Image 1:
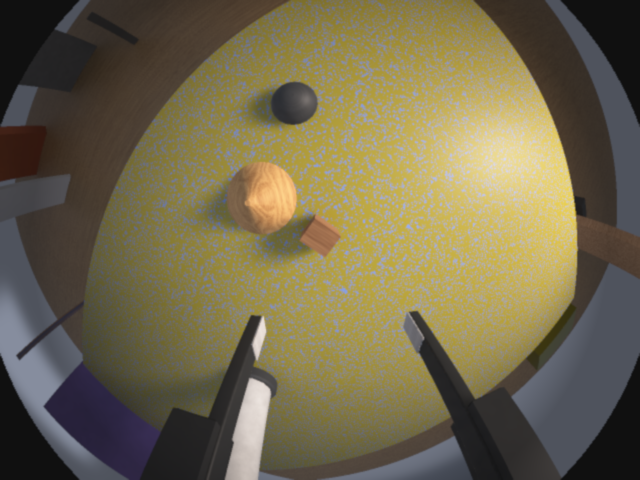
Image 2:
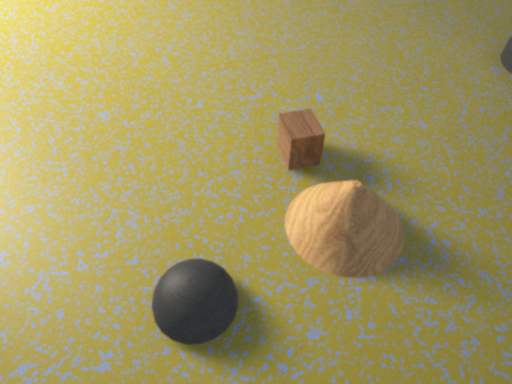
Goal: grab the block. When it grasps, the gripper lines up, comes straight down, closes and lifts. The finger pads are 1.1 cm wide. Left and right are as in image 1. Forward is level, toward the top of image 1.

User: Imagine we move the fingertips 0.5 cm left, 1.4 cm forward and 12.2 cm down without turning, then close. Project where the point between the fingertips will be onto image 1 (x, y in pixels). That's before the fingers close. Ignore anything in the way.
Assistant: (322, 238)

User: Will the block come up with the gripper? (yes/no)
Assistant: yes

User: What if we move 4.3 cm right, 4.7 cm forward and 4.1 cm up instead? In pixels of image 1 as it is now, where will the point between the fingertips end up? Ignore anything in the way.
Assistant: (477, 277)

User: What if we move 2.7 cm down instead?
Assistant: (333, 299)

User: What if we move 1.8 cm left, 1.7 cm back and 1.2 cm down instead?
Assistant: (305, 332)

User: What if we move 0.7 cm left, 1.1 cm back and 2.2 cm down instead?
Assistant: (322, 317)
